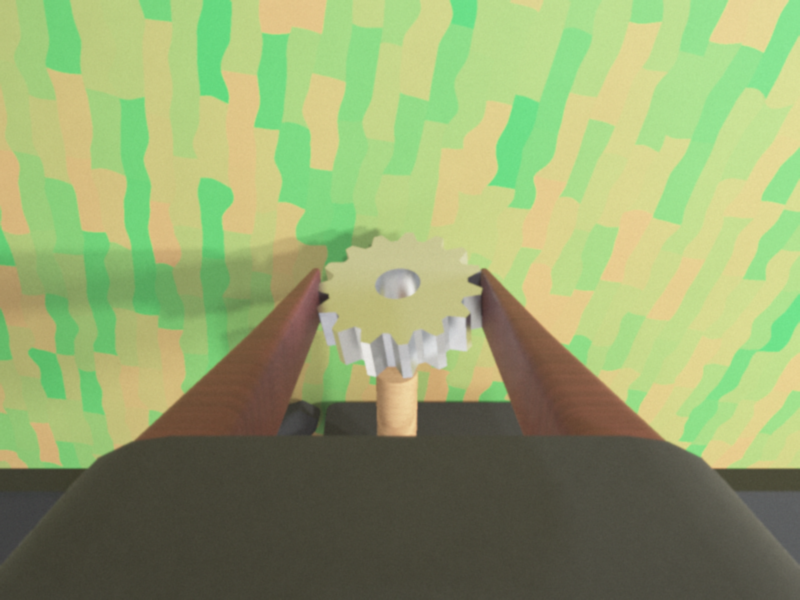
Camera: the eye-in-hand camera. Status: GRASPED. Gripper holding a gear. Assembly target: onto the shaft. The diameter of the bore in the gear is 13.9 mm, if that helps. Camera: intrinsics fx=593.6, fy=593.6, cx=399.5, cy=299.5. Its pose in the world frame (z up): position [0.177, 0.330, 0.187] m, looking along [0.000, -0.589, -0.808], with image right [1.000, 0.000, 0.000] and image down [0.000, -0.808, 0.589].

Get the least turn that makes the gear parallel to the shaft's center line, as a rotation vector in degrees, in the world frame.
[-7, 0, -6]
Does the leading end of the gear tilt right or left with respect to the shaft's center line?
Right
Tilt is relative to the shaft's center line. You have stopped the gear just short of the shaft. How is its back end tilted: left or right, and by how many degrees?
Left, 6°
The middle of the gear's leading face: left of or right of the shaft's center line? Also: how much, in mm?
Right, 2 mm
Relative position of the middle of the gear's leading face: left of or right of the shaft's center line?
Right
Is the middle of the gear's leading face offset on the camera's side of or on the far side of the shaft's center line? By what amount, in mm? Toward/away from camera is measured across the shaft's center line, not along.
Far side, 8 mm
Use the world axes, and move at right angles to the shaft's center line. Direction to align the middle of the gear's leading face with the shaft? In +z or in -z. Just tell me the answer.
+z
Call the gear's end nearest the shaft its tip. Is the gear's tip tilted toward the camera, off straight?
No.
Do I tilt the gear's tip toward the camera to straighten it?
Yes.
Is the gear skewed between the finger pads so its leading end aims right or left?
Right
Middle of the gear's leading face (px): [402, 315]
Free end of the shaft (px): [396, 368]
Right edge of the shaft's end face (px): [417, 368]
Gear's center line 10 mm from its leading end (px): [399, 292]
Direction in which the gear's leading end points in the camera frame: [0.10, 0.73, 0.68]
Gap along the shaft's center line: 16 mm
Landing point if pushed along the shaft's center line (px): [402, 353]
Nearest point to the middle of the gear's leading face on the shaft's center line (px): [396, 330]
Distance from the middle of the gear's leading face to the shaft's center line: 8 mm
